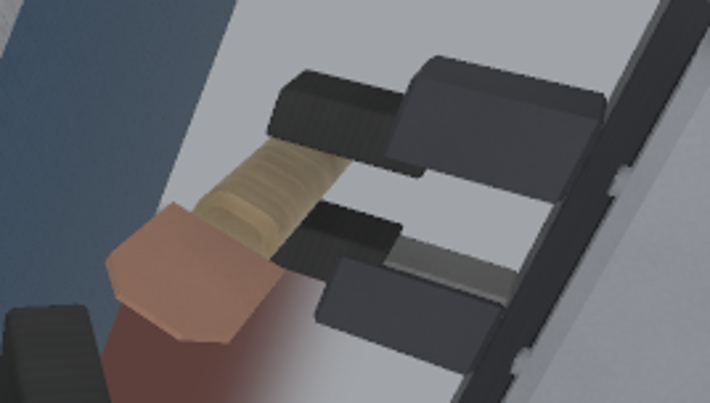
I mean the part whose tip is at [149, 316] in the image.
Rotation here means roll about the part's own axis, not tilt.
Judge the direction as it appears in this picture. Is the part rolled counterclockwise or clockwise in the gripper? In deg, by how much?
Clockwise, 14°
